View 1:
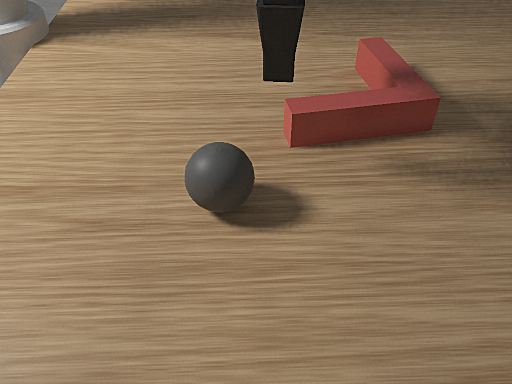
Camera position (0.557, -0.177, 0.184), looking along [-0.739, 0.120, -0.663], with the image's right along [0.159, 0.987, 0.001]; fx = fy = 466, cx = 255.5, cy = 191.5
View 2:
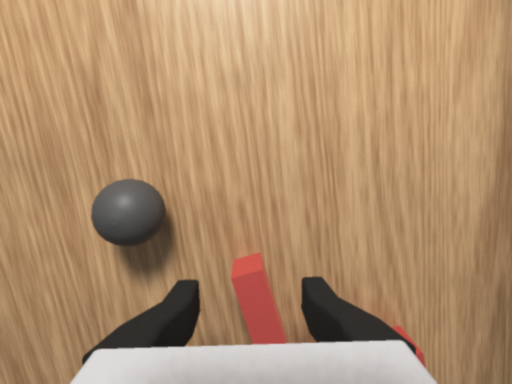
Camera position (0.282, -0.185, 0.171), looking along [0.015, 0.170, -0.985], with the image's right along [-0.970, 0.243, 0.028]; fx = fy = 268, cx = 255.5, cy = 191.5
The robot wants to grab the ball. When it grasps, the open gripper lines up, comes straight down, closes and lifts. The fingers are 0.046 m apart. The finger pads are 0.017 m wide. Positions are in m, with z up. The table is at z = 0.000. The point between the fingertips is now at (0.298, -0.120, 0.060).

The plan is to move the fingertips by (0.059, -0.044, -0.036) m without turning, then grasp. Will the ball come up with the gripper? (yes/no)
yes

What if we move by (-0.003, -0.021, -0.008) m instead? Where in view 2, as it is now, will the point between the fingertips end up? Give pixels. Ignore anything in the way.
(245, 245)

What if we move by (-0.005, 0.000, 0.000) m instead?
(262, 292)
